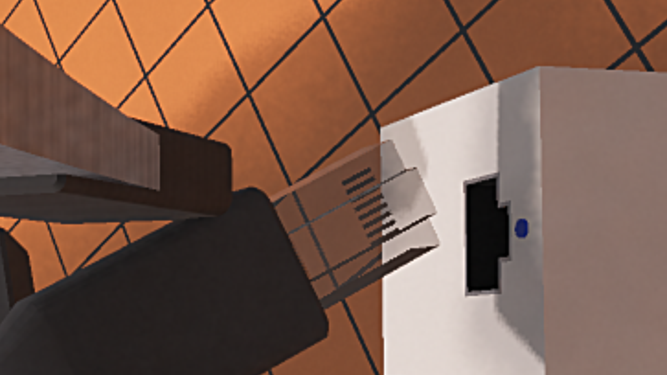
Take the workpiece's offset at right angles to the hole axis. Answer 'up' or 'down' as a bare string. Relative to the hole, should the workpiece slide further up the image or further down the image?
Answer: down

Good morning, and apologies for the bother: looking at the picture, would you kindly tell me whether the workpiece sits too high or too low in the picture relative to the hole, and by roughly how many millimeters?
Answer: Too high, by 4.1 mm

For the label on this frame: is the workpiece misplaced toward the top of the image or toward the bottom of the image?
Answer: Top

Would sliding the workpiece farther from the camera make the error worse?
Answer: No

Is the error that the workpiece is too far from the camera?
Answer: No

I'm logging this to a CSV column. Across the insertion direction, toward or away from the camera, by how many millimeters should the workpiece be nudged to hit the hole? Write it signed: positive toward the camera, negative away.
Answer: -6.3

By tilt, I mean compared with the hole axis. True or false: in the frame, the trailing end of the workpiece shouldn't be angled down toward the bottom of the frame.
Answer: True

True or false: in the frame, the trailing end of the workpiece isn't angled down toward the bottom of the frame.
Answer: False

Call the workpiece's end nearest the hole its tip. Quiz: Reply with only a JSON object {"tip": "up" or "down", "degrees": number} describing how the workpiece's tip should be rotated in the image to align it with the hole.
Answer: {"tip": "down", "degrees": 27}

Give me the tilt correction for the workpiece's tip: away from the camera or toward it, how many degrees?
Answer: Toward the camera, 3°

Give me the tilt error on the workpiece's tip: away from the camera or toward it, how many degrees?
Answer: Away from the camera, 3°

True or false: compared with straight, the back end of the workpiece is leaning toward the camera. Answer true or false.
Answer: true
